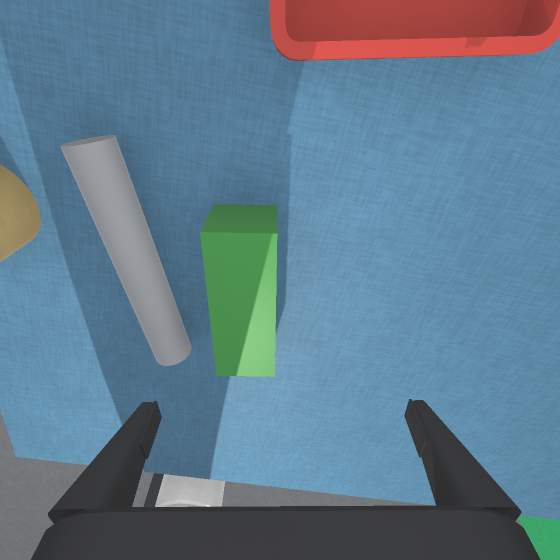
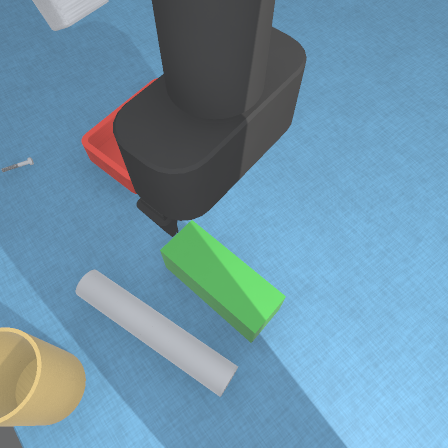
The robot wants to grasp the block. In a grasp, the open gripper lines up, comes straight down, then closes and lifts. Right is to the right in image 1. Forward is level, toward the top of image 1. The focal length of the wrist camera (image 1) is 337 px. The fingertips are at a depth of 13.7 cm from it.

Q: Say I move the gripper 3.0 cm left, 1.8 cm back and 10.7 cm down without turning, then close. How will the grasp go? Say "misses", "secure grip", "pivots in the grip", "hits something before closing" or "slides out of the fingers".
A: secure grip

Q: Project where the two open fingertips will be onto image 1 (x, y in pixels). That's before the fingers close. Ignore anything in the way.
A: (167, 295) and (309, 294)

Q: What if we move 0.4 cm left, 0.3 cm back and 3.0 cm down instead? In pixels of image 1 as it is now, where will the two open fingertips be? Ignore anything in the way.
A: (171, 359) and (377, 358)

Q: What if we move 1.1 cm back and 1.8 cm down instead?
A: (175, 390) and (389, 388)
